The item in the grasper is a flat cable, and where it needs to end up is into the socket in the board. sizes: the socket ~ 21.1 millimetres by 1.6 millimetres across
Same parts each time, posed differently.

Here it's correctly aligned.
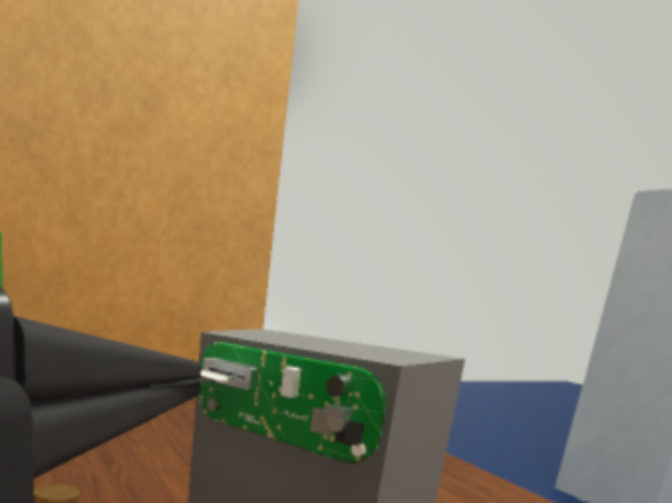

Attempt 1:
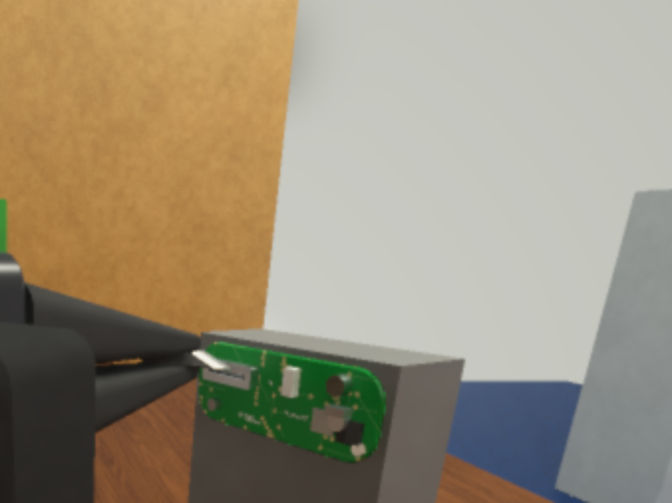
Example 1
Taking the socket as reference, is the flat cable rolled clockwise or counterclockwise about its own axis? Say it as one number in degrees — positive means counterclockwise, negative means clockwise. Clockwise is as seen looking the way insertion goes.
-13
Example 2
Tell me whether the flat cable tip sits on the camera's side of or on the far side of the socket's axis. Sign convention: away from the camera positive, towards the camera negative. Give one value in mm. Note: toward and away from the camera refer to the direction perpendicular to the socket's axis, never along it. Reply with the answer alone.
-1.7
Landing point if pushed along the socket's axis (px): [227, 359]

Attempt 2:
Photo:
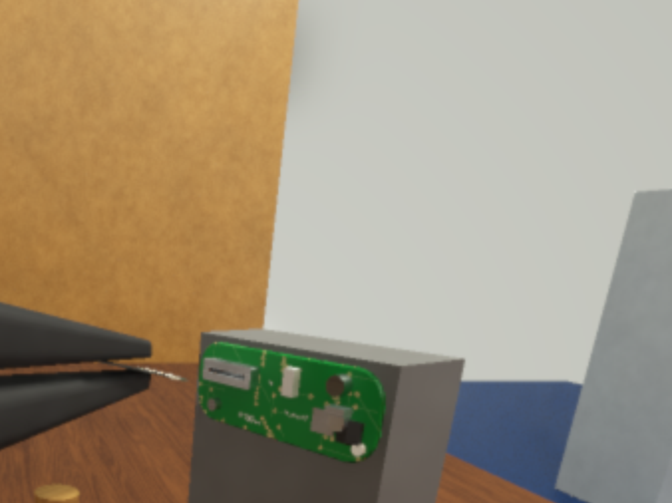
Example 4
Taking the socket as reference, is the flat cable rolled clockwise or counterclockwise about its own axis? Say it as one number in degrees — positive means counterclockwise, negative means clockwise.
0
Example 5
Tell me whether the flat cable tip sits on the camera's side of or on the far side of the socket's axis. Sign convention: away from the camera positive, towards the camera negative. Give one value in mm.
1.5
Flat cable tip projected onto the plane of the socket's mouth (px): [223, 371]

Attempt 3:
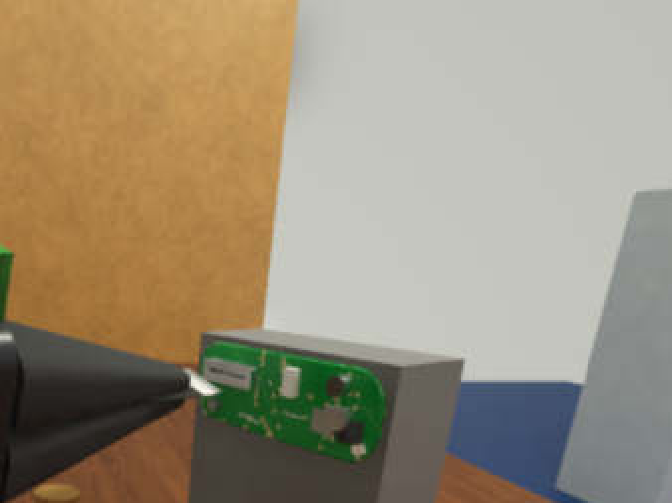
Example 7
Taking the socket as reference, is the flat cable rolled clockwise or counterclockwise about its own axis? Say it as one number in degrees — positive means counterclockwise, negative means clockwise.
-18
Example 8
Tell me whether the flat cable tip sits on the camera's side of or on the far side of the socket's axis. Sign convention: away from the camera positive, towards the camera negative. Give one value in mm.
-2.6
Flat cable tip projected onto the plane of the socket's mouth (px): [230, 378]

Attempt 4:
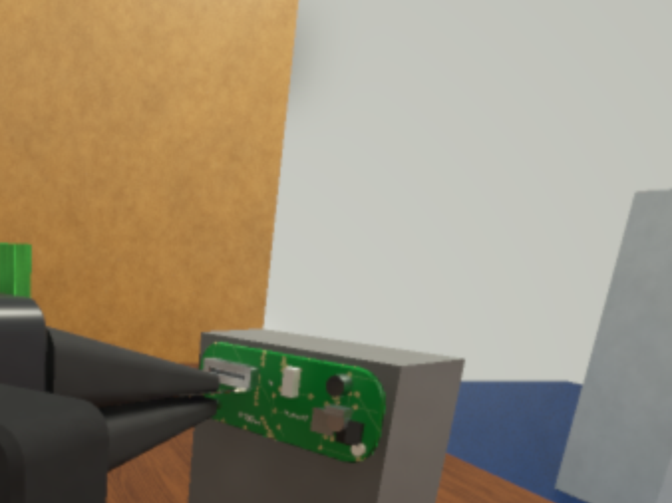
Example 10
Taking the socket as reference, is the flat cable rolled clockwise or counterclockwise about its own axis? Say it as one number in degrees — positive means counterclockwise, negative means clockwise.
15
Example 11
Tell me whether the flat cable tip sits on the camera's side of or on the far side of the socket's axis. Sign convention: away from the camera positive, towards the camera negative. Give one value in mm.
-4.4
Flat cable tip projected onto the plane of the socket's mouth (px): [234, 390]

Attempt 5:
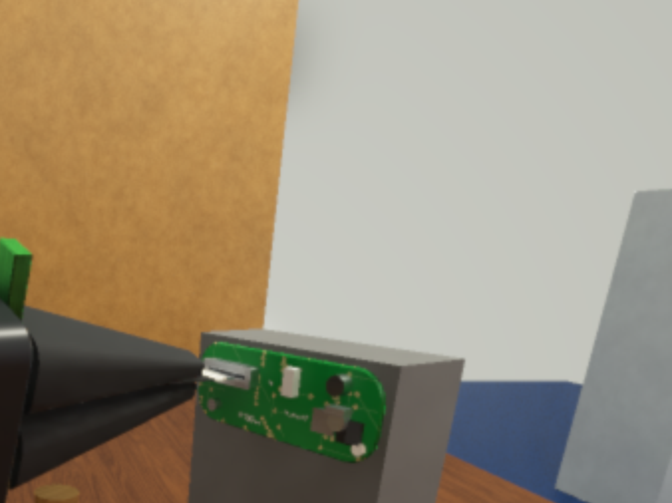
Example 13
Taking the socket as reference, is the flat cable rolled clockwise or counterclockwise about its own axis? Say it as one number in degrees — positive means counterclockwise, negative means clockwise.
-3
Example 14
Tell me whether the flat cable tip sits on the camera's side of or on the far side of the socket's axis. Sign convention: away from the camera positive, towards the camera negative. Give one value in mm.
2.4
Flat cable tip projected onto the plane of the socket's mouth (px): [221, 372]

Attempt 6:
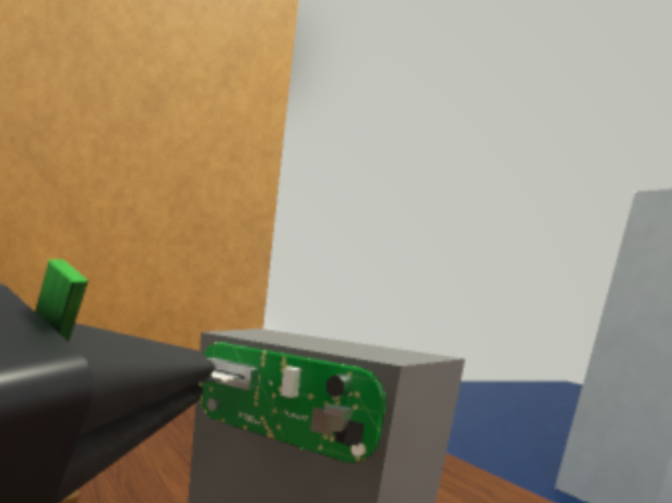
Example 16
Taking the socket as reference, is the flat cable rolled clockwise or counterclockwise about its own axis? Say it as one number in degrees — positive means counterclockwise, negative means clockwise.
0
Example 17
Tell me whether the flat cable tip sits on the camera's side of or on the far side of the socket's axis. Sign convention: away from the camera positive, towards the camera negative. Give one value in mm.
0.3
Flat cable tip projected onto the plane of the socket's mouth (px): [225, 373]
